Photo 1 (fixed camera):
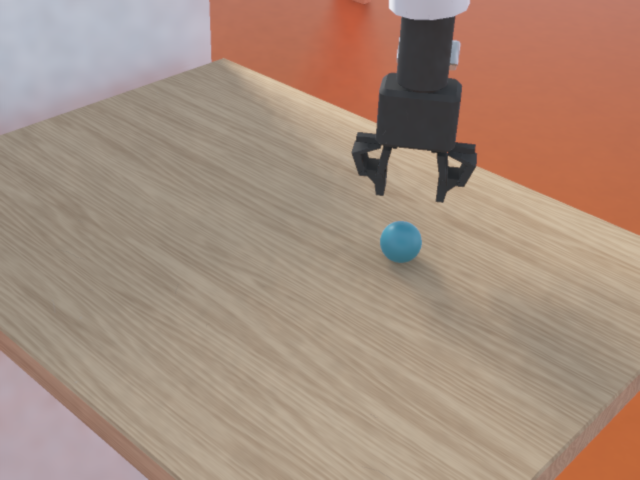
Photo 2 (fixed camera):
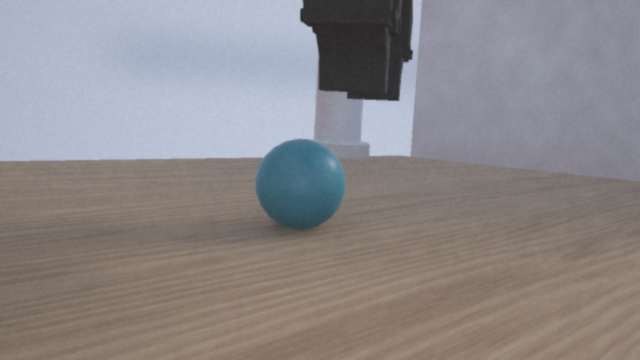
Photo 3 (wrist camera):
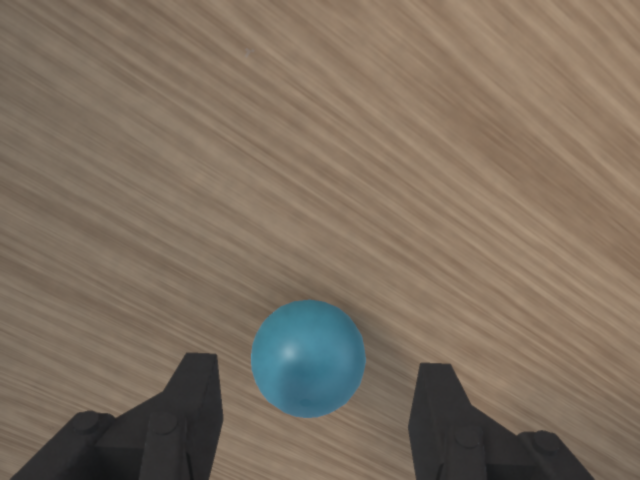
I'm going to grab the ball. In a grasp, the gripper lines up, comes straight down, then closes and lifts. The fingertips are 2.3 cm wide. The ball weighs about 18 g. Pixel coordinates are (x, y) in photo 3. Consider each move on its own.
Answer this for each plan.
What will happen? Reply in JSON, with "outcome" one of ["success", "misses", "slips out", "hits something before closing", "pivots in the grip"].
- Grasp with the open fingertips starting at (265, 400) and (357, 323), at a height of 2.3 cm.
{"outcome": "success"}
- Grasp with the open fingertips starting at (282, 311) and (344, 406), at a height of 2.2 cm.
{"outcome": "success"}
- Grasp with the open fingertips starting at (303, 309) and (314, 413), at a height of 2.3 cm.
{"outcome": "success"}
